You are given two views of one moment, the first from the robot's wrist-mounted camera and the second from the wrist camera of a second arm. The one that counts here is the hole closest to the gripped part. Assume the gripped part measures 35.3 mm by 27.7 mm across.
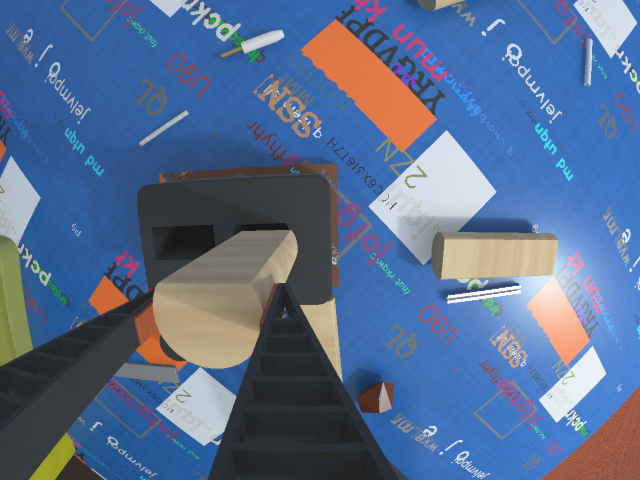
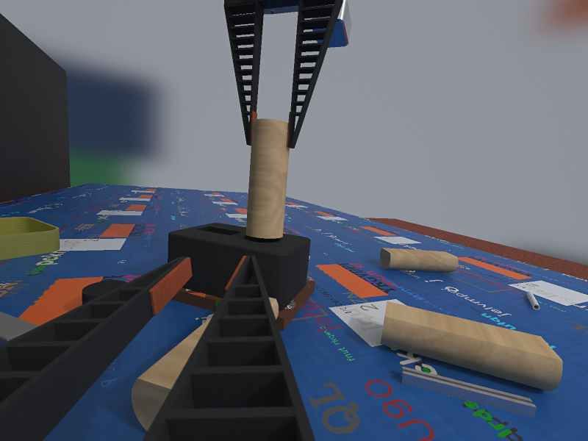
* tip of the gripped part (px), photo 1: (267, 247)
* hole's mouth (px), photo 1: (261, 240)
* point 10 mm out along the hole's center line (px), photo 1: (258, 244)
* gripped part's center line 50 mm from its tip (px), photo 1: (247, 269)
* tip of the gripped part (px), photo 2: (264, 235)
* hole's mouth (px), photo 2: (262, 238)
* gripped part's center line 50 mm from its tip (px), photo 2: (268, 182)
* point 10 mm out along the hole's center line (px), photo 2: (262, 228)
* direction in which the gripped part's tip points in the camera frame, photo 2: [-0.08, 0.99, 0.11]
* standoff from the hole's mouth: 4 mm
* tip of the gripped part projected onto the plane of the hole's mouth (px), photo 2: (264, 239)
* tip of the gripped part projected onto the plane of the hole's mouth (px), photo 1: (268, 246)
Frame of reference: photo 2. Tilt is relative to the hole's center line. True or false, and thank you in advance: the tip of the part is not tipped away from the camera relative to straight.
True
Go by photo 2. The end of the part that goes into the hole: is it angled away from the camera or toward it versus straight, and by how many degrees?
Toward the camera, 3°
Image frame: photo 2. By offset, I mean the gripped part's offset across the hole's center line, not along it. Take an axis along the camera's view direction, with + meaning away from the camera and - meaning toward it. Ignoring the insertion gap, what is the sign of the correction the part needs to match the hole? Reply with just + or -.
+
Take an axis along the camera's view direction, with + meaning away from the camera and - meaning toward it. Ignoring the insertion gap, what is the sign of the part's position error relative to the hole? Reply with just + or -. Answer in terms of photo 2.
-
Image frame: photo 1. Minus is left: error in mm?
4 mm
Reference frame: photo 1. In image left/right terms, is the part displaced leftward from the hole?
No
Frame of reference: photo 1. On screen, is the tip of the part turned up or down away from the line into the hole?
down
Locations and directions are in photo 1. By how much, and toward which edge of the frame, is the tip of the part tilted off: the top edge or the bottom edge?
2° toward the bottom edge
